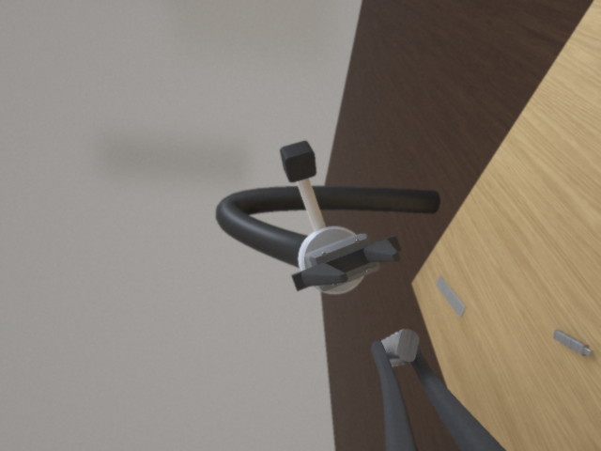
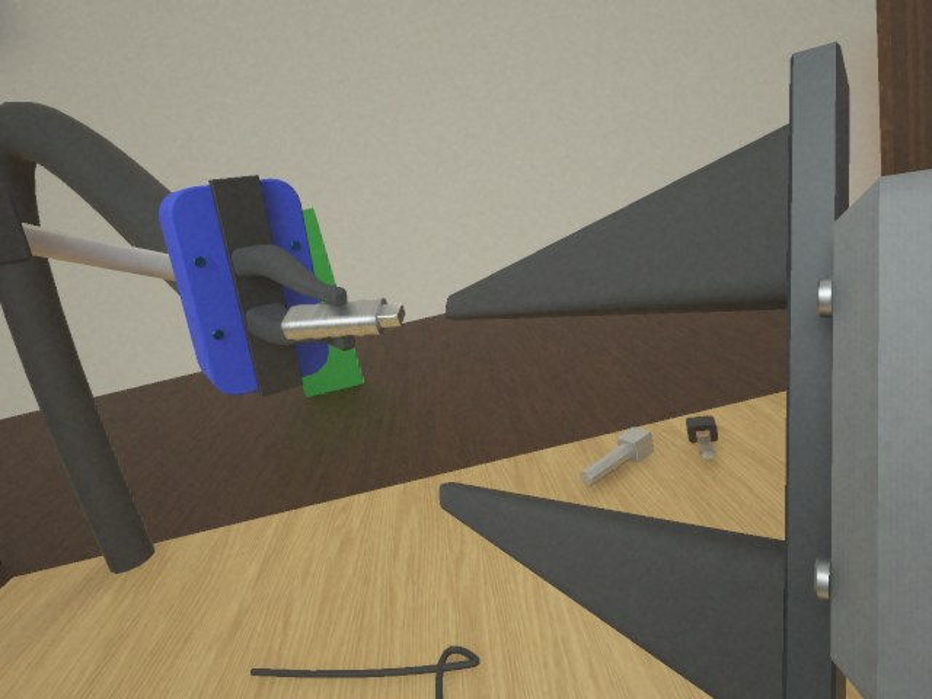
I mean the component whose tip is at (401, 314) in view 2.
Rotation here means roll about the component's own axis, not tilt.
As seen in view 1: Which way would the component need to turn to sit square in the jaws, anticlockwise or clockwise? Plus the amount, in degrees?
Anticlockwise, 23°
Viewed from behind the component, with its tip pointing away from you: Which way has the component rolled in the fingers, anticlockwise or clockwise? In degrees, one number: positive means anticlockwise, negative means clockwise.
-23
